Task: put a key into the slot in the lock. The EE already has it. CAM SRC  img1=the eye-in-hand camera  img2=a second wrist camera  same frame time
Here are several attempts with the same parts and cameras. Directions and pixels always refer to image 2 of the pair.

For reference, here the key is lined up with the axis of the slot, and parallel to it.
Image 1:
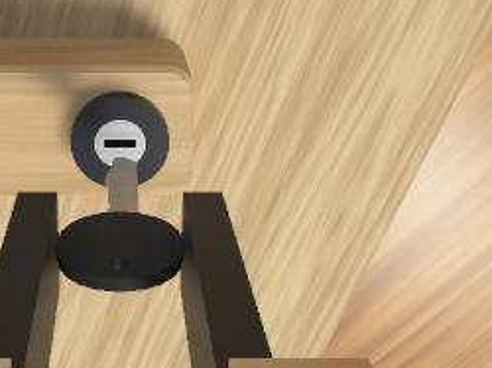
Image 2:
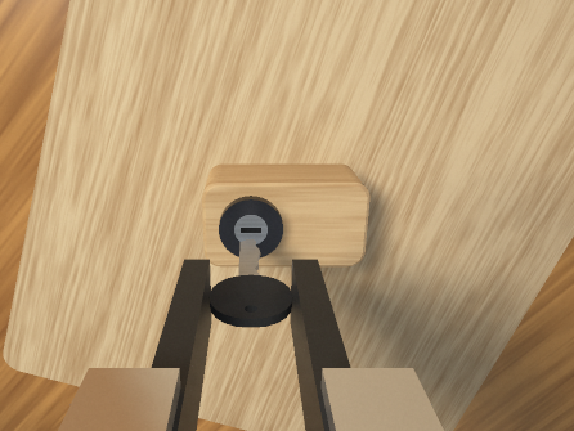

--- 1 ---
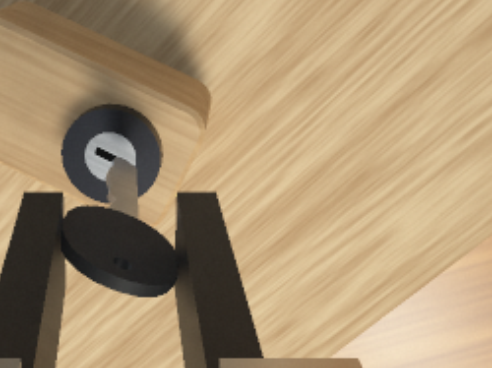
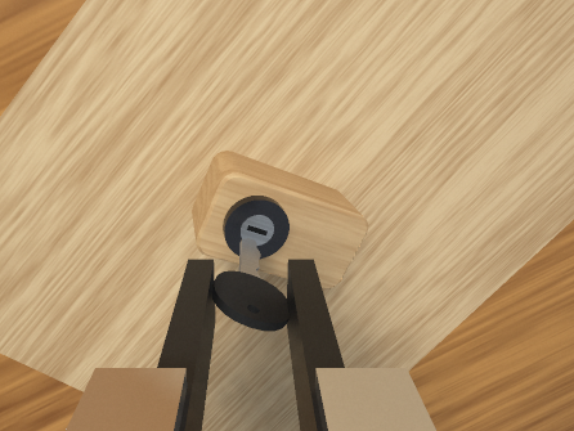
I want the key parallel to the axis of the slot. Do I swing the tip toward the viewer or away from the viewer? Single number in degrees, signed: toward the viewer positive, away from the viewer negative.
7
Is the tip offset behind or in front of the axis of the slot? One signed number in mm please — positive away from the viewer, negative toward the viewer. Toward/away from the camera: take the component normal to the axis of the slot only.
0.2
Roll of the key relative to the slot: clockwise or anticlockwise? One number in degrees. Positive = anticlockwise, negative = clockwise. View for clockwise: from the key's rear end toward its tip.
1
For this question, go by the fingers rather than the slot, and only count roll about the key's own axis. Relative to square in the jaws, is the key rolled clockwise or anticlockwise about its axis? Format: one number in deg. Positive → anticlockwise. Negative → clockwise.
-22
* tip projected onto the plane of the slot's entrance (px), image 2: (248, 234)
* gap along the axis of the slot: 6.5 mm

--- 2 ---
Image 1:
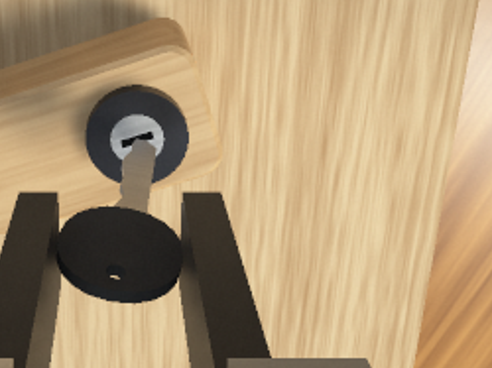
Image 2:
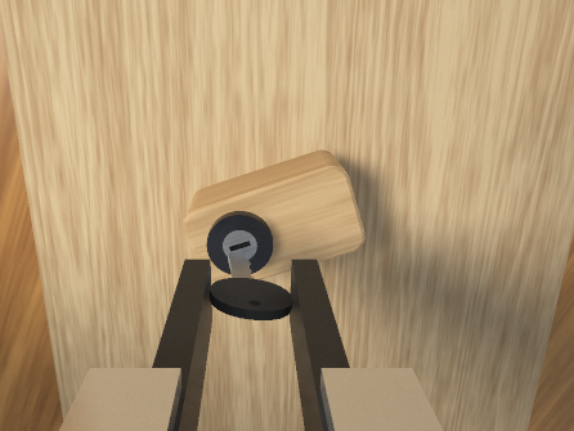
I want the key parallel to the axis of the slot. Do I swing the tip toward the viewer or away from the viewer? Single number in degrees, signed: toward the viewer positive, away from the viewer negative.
8
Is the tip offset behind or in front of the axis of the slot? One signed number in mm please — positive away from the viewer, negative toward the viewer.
1.5
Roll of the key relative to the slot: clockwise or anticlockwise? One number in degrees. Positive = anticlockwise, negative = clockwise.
-27
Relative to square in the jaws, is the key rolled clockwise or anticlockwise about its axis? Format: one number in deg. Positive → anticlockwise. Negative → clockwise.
-8
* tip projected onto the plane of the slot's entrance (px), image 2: (238, 249)
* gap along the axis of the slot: 5.4 mm

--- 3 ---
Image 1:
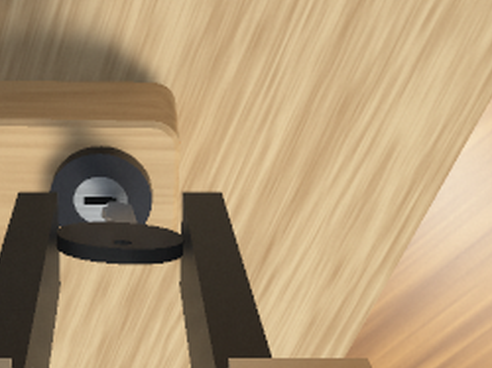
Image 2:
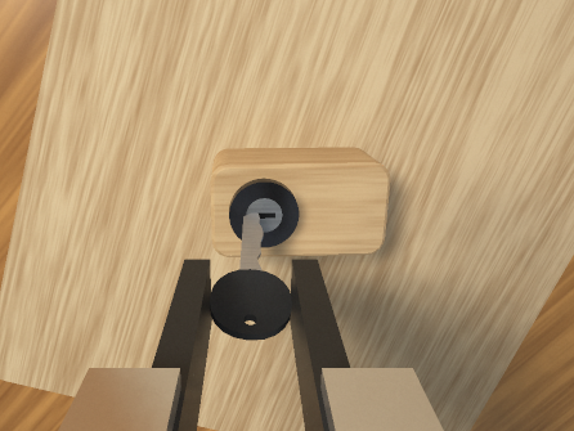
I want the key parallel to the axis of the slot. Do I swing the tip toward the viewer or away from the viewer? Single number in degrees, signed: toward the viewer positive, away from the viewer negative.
-19
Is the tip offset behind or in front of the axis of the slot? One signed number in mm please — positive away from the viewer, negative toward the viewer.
-1.5
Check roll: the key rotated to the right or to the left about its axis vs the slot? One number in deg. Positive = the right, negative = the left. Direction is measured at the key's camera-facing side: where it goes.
3
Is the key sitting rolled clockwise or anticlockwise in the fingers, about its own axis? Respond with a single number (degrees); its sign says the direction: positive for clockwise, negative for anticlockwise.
3
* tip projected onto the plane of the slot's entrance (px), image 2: (254, 213)
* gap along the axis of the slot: 1.1 mm

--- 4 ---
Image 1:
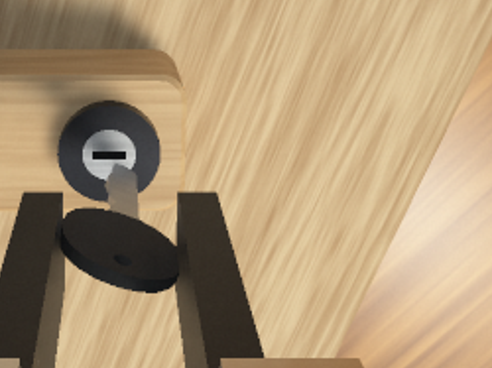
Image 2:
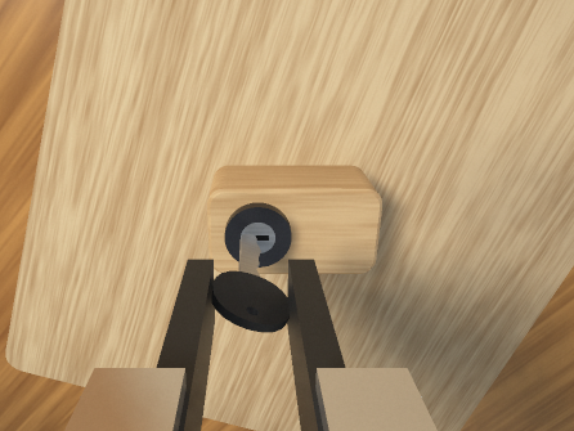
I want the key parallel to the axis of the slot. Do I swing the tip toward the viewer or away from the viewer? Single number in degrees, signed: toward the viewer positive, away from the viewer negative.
0
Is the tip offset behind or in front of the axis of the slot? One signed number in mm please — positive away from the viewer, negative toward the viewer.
-2.5
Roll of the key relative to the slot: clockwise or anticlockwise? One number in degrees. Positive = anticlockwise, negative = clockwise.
-19
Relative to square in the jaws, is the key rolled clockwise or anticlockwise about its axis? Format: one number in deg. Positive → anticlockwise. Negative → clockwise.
-19
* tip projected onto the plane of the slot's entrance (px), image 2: (251, 233)
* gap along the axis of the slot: 3.5 mm

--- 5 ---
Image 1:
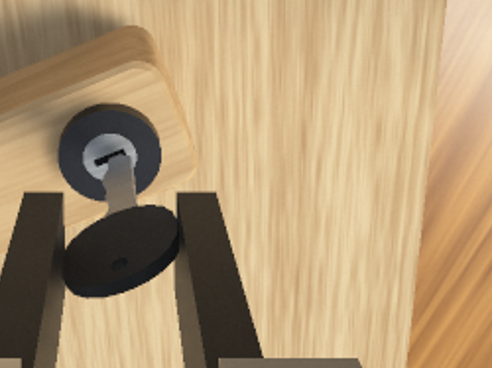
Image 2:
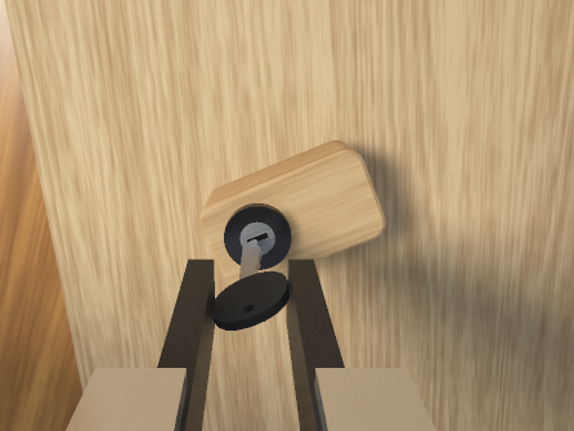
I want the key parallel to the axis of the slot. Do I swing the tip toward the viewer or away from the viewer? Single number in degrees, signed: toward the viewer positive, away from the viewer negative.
-4
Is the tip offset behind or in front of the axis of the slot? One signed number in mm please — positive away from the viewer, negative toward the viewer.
0.7
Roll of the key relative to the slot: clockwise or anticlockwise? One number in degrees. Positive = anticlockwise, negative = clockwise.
-1
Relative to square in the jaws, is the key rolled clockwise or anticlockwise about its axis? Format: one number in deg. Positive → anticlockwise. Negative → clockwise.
22
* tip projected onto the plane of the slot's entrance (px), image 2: (253, 240)
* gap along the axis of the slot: 2.4 mm
